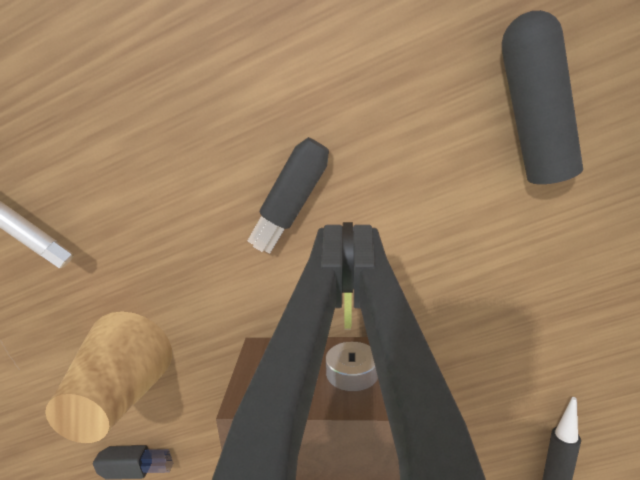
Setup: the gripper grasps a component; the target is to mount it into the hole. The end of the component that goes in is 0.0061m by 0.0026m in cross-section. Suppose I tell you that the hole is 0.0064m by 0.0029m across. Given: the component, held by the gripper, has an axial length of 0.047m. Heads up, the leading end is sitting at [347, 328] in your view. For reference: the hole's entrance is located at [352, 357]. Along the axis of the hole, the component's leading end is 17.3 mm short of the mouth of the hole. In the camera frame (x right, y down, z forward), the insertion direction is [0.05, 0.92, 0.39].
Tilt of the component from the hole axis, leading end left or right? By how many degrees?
1 deg left

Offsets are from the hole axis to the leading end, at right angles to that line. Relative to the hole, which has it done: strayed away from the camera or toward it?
toward

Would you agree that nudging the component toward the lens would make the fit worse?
Yes

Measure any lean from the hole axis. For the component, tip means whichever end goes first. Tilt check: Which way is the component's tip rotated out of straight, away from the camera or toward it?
The tip is rotated 12° away from the camera.
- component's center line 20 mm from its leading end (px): [347, 290]
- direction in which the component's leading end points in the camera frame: [0.04, 0.82, 0.57]
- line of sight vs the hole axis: 52 deg
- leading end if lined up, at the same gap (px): [351, 322]
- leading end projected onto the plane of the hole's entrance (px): [348, 363]
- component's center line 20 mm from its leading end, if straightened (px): [346, 284]
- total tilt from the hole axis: 12 deg
